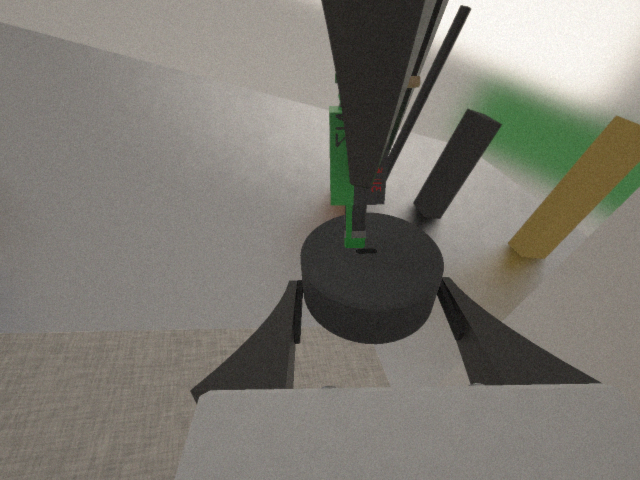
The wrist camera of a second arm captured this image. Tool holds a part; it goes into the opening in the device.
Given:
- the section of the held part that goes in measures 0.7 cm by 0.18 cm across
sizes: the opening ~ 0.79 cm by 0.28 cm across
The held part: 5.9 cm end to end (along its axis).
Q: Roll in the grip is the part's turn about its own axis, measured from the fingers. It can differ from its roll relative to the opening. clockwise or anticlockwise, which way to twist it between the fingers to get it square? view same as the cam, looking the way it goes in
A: clockwise
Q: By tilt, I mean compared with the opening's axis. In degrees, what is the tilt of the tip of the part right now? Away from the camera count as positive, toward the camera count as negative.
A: -8°
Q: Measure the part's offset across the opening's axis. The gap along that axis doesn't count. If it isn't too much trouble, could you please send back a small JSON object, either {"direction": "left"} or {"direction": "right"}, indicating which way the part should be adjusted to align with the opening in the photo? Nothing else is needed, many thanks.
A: {"direction": "right"}
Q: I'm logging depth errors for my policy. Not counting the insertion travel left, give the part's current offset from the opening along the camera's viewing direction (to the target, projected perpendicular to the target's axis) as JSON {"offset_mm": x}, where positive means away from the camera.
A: {"offset_mm": -7.6}
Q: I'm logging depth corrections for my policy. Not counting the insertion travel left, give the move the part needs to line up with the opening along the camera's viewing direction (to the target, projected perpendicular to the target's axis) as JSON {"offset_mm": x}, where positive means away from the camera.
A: {"offset_mm": 7.6}
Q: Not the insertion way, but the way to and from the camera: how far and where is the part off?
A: 7.6 mm too close to the camera
